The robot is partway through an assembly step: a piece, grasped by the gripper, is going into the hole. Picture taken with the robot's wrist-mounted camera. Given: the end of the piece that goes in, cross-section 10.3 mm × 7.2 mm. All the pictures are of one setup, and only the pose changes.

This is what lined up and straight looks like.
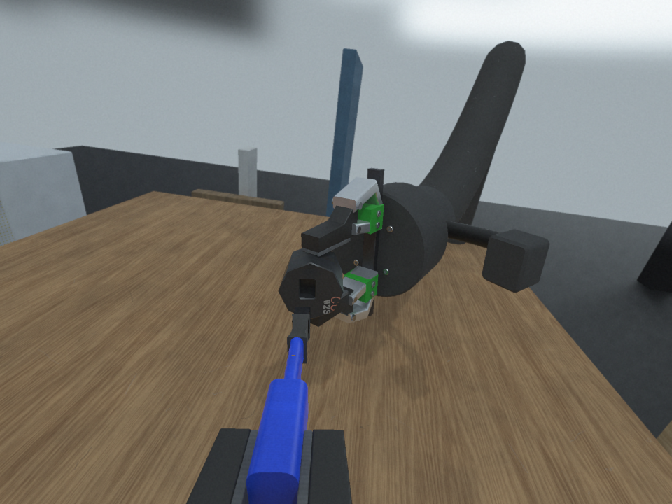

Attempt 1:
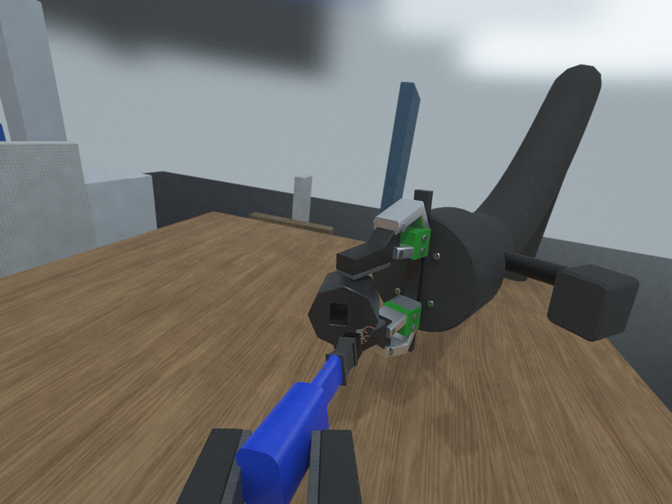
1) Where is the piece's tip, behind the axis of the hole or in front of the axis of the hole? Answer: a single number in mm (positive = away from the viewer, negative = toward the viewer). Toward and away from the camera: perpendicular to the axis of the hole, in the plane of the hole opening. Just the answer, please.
6.5

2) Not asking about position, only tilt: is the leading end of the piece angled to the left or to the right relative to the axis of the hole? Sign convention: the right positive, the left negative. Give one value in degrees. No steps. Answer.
12

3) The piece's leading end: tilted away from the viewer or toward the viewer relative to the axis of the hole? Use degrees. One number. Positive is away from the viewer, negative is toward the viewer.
4

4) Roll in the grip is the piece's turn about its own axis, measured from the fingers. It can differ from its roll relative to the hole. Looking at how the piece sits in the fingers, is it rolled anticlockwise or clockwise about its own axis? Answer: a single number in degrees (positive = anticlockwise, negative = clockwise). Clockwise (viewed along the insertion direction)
7

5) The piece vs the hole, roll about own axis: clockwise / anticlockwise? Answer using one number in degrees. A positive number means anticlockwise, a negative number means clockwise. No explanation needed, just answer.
9

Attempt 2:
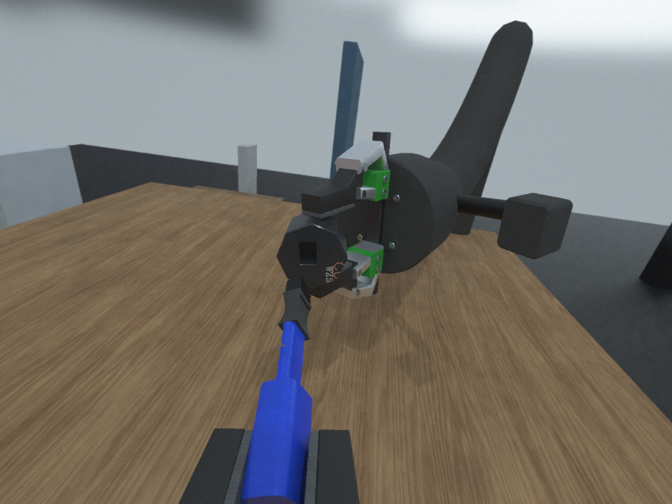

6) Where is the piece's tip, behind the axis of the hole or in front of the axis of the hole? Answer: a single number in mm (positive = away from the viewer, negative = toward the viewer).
6.5

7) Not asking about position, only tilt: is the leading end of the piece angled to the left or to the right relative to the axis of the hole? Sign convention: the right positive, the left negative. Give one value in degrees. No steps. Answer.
-4

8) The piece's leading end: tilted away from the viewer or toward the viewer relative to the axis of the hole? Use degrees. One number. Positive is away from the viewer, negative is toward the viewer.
-16

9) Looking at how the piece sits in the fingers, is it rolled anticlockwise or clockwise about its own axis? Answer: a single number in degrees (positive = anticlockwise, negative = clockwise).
21

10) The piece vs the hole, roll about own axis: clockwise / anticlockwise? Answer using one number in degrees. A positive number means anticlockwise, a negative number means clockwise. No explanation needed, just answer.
21

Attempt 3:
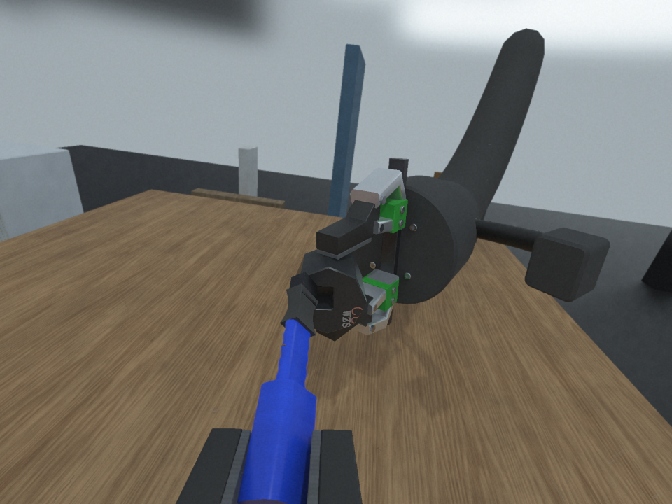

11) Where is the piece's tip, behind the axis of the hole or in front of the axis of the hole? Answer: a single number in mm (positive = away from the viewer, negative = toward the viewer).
-9.8

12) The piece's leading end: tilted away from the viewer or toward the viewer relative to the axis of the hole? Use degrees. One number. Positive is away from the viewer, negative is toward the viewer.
-19

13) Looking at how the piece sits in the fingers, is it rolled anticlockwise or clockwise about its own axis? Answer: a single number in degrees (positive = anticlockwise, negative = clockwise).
31

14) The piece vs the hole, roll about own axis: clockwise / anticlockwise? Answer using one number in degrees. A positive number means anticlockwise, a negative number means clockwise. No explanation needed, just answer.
31

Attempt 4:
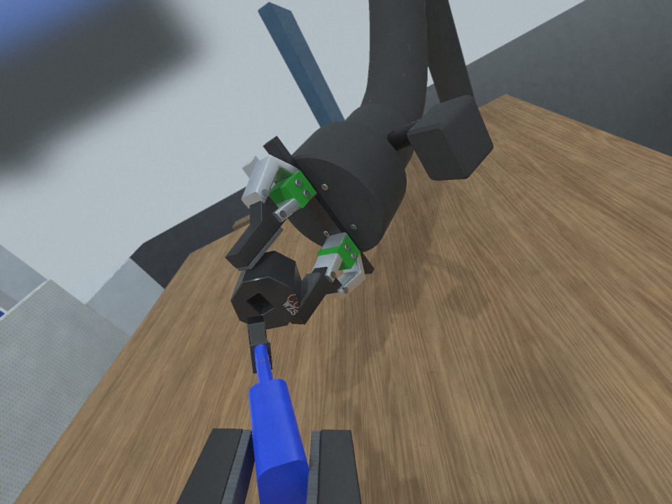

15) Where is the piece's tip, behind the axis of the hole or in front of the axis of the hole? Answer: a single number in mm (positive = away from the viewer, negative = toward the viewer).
-1.6

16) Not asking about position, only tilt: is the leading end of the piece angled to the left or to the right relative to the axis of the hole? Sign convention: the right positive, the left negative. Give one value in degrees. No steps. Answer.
-12

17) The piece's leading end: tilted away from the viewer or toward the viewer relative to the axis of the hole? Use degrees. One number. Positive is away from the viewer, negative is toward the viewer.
13

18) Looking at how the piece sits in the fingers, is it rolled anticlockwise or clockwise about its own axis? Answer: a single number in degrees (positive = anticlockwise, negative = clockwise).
2

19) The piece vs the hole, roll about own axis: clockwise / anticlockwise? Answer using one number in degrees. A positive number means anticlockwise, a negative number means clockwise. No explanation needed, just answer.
-35

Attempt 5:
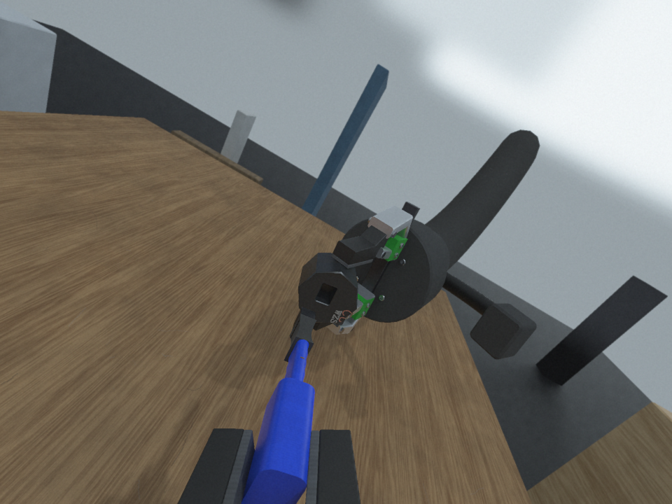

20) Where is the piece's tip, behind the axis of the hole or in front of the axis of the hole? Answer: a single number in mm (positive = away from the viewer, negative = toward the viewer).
-2.4

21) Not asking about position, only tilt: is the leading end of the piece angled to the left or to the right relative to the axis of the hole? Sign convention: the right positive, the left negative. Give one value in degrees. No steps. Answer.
1

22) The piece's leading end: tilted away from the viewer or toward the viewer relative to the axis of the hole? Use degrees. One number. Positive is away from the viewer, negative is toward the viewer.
1

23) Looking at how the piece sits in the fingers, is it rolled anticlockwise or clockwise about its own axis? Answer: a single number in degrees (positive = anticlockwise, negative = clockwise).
-24

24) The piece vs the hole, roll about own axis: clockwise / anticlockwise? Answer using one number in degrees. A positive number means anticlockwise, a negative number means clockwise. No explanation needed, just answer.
-2

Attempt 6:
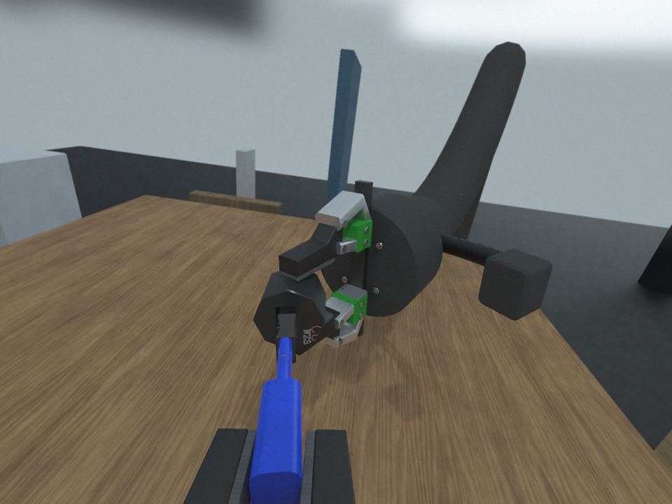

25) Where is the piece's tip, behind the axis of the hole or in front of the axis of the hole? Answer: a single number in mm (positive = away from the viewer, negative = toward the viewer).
-5.9

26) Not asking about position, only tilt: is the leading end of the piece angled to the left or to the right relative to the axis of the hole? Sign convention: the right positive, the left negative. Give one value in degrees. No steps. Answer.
-6

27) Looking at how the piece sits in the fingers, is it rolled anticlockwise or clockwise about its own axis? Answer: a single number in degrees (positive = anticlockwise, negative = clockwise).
0

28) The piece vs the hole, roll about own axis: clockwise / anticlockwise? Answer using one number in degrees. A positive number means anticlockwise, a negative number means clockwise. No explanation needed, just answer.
0

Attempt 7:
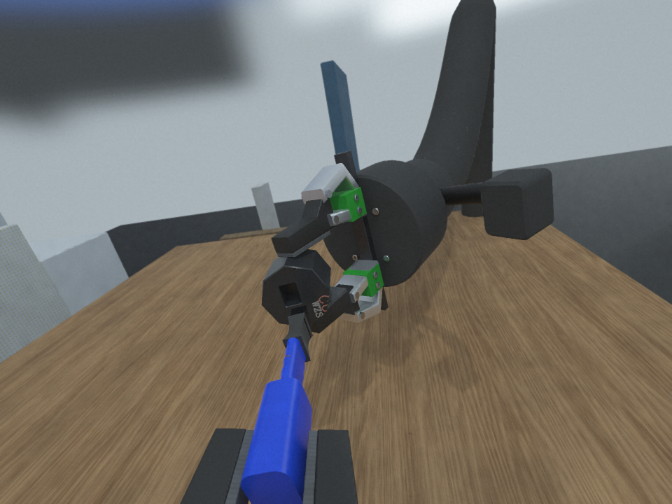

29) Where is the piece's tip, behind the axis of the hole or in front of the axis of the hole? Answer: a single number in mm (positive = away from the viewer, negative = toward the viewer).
3.2

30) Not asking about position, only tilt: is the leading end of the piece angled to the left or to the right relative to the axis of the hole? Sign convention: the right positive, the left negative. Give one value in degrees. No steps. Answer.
-2

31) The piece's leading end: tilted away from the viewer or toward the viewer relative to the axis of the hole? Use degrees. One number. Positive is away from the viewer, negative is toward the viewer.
-2

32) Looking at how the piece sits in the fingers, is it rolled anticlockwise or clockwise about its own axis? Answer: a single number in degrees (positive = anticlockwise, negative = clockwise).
17

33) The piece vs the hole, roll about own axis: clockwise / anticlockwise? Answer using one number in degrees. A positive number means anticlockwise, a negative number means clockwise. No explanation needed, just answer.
0
